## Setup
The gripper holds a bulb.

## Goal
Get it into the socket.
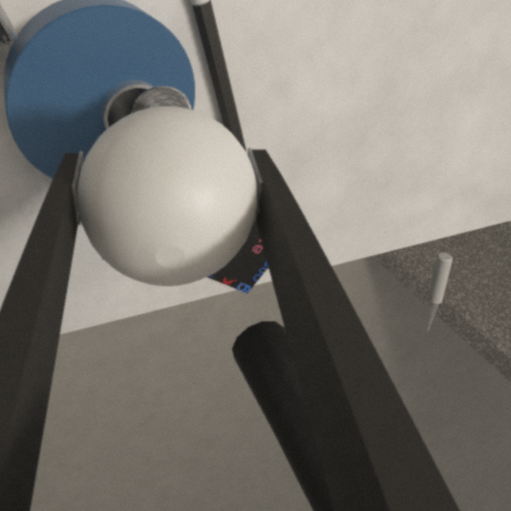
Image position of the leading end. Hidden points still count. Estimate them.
[162, 112]

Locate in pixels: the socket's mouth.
[136, 116]

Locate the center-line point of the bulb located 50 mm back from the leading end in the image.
[165, 179]

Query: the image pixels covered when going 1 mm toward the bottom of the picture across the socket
2.0

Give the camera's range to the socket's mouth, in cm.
22.3 cm

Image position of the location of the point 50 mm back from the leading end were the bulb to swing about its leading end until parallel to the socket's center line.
[207, 165]

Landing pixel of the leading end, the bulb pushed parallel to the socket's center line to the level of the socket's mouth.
[151, 100]

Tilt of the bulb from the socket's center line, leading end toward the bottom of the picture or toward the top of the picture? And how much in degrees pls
Up, 5°

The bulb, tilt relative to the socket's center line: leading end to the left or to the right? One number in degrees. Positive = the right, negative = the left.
16

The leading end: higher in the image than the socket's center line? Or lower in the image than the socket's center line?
Higher

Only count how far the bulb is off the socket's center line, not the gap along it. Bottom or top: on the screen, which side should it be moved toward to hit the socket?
bottom
